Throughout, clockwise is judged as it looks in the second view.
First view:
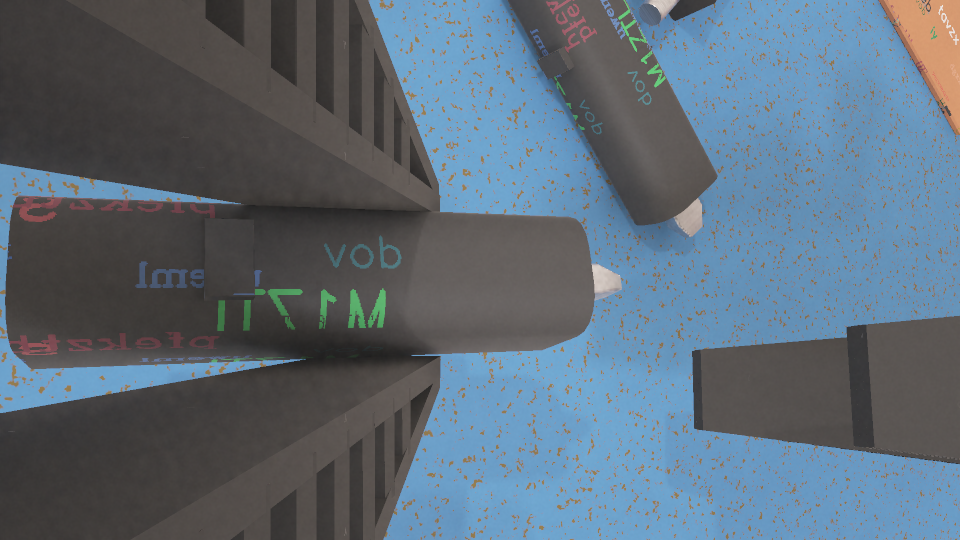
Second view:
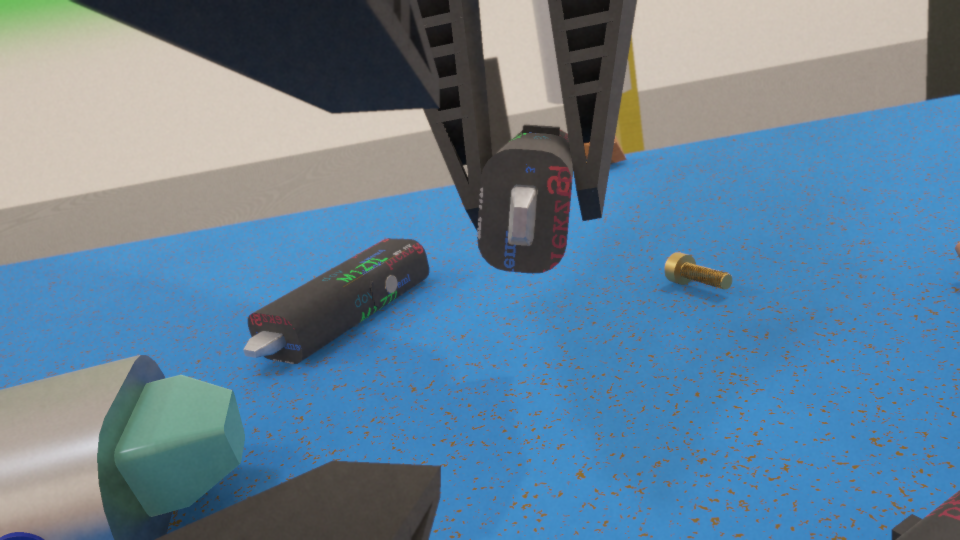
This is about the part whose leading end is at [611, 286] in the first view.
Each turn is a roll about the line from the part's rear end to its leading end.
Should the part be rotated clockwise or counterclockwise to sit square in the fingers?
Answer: Counterclockwise

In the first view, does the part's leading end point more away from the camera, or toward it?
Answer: Away

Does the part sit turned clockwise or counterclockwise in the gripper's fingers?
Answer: Clockwise
